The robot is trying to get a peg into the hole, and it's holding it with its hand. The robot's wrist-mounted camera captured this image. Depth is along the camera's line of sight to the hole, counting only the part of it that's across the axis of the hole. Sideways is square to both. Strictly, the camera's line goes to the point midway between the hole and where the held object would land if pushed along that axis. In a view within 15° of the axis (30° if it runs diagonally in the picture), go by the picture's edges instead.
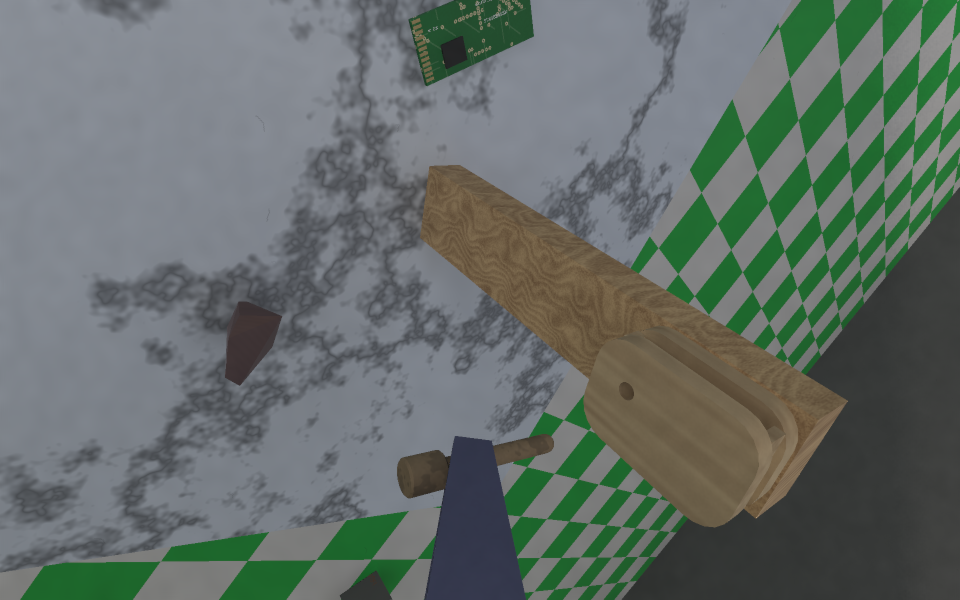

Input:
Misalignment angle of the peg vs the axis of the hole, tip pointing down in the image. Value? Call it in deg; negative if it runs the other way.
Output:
8
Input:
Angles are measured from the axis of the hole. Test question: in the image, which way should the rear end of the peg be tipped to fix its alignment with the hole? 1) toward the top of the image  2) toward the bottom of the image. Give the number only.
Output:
2
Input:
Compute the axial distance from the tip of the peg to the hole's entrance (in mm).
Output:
24
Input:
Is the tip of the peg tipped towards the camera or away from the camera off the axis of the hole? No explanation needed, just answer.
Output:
Towards
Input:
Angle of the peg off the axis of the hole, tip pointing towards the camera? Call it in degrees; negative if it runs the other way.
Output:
2
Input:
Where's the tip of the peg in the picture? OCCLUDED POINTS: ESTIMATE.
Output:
[552, 441]
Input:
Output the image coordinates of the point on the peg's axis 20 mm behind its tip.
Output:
[485, 458]
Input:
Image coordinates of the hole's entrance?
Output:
[626, 391]
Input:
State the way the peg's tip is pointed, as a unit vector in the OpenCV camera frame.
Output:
[0.86, -0.07, 0.51]
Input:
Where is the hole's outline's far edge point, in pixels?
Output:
[620, 394]
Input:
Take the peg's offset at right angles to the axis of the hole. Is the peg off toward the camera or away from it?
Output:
away
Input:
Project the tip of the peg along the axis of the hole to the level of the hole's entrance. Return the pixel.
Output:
[612, 415]
